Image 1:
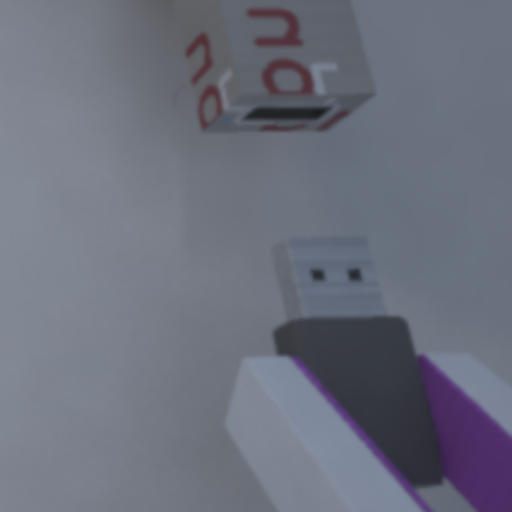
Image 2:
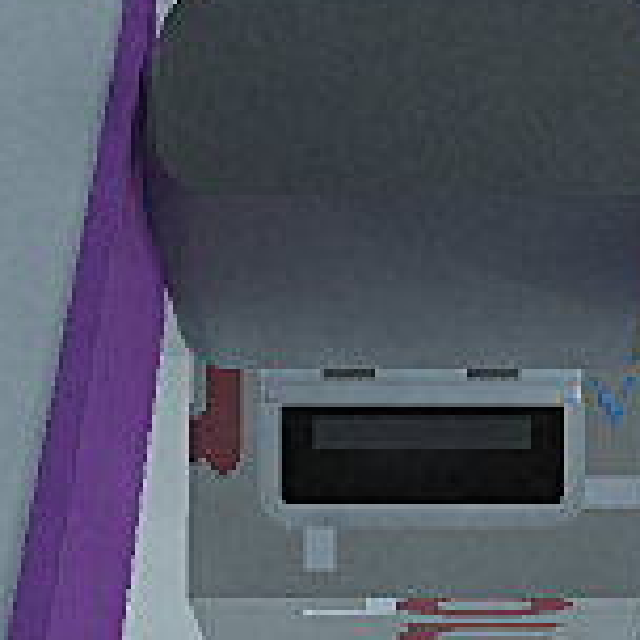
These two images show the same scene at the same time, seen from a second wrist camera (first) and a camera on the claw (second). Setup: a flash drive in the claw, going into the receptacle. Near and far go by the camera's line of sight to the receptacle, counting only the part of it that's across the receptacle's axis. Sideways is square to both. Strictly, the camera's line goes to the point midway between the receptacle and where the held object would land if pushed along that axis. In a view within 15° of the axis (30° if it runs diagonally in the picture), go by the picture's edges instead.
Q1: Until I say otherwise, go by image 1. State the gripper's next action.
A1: It's lined up and straight, so guide it straight in.

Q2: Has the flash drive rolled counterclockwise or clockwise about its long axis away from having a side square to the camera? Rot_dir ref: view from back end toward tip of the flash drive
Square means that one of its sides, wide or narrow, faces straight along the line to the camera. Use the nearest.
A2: clockwise
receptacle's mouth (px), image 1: [286, 113]
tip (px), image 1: [318, 241]
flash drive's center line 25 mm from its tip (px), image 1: [360, 416]
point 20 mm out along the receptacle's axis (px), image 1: [316, 238]
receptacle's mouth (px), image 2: [422, 449]
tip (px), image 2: [421, 347]
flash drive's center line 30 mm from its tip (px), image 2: [421, 130]
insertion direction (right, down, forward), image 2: [0.00, 0.29, 0.96]
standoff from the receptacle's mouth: 20.5 mm
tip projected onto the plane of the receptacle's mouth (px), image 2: [421, 449]
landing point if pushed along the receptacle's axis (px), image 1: [286, 113]
